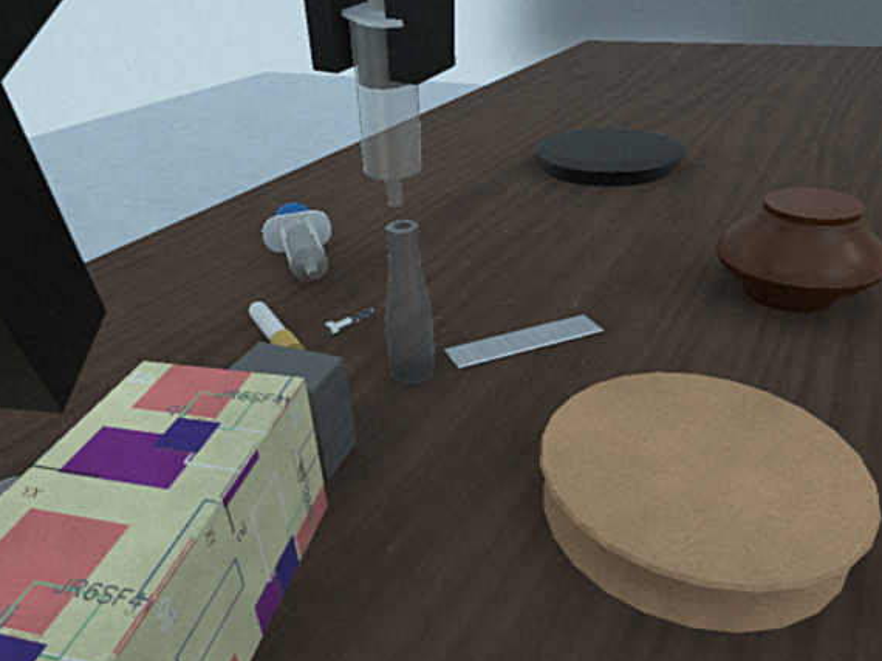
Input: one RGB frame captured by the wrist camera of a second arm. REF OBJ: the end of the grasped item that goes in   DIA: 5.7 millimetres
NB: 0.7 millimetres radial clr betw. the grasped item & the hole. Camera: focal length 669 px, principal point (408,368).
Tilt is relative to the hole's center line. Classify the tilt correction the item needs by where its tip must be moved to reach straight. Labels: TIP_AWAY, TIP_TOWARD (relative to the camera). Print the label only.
TIP_TOWARD

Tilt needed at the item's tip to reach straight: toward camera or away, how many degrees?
Toward, 5.1°

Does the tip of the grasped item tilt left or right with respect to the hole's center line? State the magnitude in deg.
0.5 deg left

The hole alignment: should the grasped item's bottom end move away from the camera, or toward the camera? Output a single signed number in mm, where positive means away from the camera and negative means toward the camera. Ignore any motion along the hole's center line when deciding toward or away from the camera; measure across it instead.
+3

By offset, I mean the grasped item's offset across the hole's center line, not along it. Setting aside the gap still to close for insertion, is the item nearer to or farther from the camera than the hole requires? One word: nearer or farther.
nearer

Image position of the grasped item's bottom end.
(395,204)

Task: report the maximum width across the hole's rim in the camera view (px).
19

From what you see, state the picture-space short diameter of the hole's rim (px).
7

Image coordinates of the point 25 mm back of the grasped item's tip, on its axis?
(390,134)

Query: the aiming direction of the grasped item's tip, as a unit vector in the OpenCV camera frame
[0.05, 0.78, 0.62]

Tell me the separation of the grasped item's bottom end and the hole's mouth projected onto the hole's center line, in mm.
9

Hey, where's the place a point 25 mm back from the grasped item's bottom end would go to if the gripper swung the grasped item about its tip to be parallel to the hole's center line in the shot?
(389,132)

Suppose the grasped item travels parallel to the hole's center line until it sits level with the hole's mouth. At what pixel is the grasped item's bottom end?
(397,228)
